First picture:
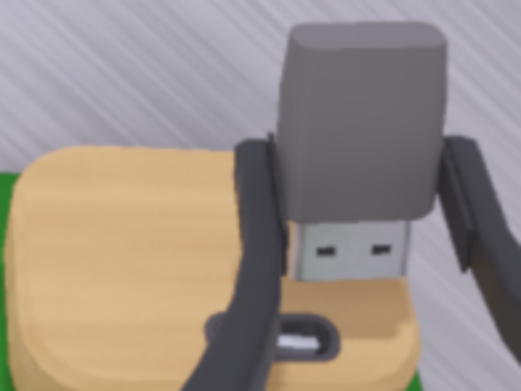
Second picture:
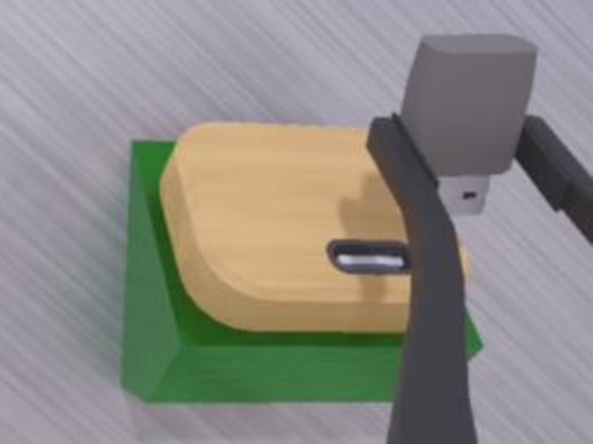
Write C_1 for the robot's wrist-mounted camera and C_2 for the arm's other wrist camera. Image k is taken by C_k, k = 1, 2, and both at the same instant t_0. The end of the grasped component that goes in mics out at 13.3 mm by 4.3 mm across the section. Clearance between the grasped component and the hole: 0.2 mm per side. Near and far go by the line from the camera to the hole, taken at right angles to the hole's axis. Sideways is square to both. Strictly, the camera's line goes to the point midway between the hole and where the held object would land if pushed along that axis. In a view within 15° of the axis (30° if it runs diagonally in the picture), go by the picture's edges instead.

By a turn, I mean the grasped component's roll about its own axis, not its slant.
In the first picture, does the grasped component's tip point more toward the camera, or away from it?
away
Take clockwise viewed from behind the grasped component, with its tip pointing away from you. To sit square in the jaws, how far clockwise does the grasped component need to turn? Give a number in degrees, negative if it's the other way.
5
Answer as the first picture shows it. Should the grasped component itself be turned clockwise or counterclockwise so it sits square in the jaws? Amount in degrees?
clockwise, 5°
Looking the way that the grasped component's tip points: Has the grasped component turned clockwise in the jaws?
no
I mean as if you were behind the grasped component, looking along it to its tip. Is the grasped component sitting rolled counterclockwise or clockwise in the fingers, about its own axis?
counterclockwise
